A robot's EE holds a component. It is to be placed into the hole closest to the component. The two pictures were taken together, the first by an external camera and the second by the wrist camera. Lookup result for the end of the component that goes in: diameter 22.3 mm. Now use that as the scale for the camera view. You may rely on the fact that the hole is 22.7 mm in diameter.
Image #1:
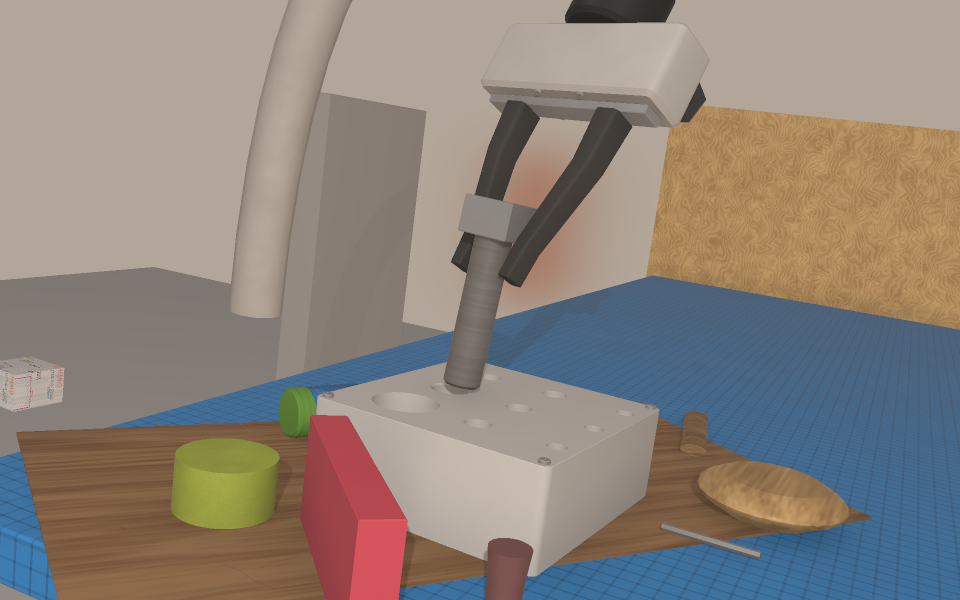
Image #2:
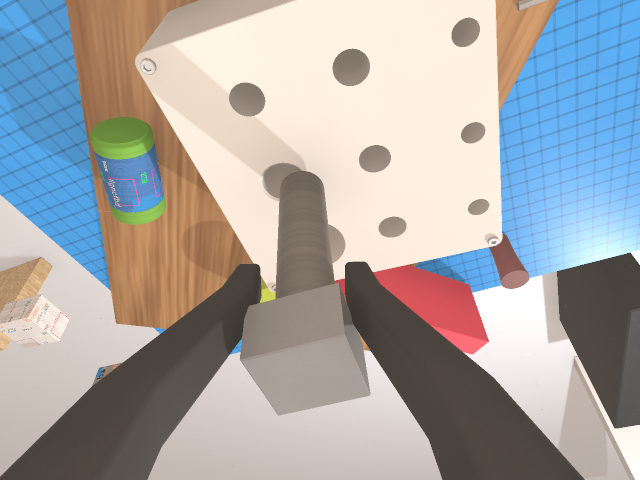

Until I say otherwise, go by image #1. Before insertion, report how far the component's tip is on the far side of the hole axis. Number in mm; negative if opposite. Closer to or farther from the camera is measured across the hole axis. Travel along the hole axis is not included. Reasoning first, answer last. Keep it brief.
Image #1: leading end at [461, 385], hole at [450, 388]
Image #2: leading end at [302, 188], hole at [284, 183]
Let g be the gap along the axis, d the offset away from image #1's camera, and s the offset to the right in image #1
s ≈ 6.0 mm
In image #1 it looks 2.8 mm out along the axis: 0.97 g + 0.26 d = 2.8
In image #2 it looks 9.1 mm across the axis (right is positive): -0.8 d + 0.6 s = 9.1
Solving: g = 4.7 mm, d = -6.9 mm
Answer: -6.9
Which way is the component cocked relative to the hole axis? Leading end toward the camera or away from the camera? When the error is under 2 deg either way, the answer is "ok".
toward
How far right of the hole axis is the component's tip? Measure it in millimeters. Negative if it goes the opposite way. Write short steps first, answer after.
Leading end at [461, 385], hole at [450, 388]
Gap along the axis ≈ 4.7 mm
Pushed straight in, it lands at [460, 392]
Its miss has a component of 10.1 px right
Scale that way ≈ 1.67 px/mm
Offset = 10.1 / 1.67 = 6.0 mm
Answer: +6.0
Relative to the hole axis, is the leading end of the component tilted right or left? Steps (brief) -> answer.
Leading end at [461, 385]
50 mm back along its center line: [479, 303]
If it were straight, that would be at [471, 303]
The difference has a component of 7.9 px right
At about 1.7 px/mm, that's 7.9 / 1.7 = 4.6 mm
Its tail end leans asin(4.6 / 50) = 5° that way, so its leading end points left
Answer: left
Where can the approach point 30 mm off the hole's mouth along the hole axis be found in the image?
[456, 340]
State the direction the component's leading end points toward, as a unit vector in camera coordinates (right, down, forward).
[-0.22, 0.97, 0.11]
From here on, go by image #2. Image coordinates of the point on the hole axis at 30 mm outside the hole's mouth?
[281, 221]
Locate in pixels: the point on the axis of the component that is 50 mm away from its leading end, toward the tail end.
[304, 251]
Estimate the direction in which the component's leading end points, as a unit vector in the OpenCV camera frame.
[-0.05, -0.61, 0.79]
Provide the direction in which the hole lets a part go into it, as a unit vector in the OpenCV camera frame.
[-0.02, -0.69, 0.73]
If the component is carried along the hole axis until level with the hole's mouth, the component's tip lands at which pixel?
[302, 183]
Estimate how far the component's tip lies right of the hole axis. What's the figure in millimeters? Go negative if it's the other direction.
+9.1
